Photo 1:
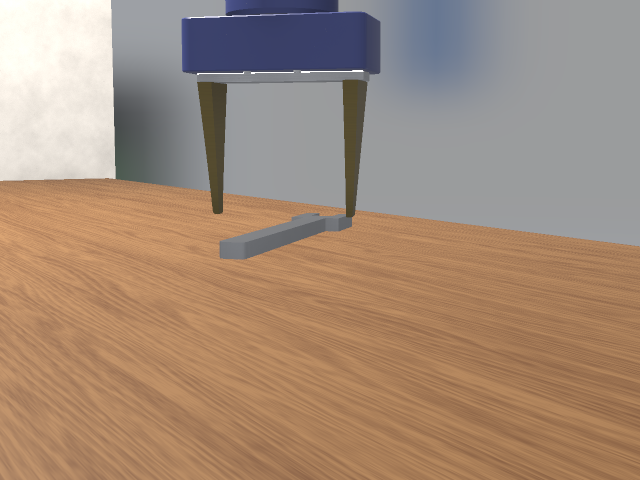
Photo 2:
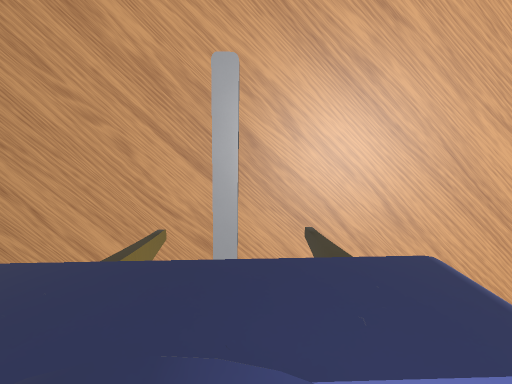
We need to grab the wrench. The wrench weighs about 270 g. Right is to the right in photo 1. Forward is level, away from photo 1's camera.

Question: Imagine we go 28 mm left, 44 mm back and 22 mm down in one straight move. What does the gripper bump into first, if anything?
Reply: The table
